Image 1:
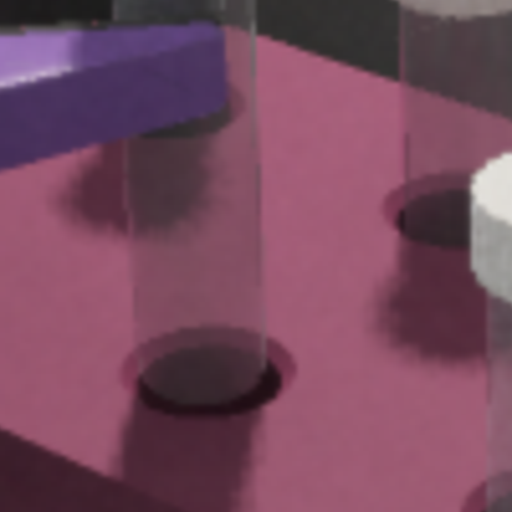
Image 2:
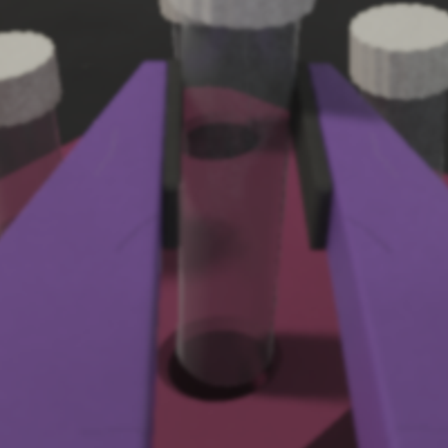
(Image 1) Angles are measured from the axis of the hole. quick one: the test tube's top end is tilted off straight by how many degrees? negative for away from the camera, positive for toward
+6°
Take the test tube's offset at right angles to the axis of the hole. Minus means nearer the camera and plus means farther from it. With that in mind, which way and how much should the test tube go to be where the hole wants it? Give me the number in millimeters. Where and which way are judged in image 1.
+0.9 mm
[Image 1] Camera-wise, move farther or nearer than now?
Farther
